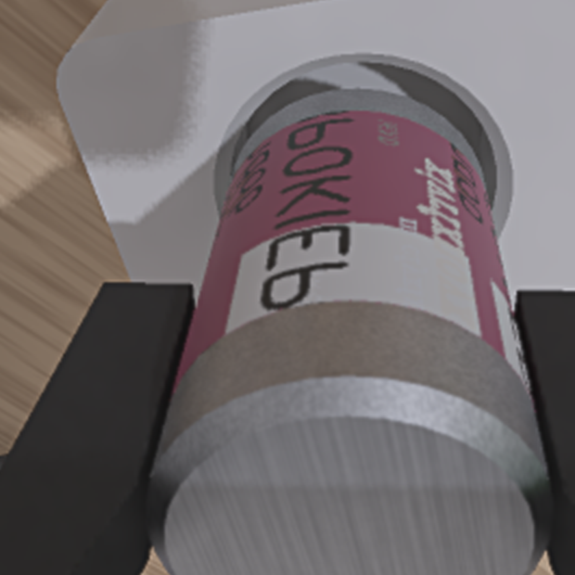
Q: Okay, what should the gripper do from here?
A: It's lined up and straight, so guide it straight in.
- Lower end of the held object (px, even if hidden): (358, 198)
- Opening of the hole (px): (363, 194)
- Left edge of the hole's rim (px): (228, 191)
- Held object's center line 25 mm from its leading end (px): (355, 314)
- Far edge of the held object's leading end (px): (356, 287)
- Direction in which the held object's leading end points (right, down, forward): [-0.01, -0.54, 0.84]
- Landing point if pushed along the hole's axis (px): (358, 189)
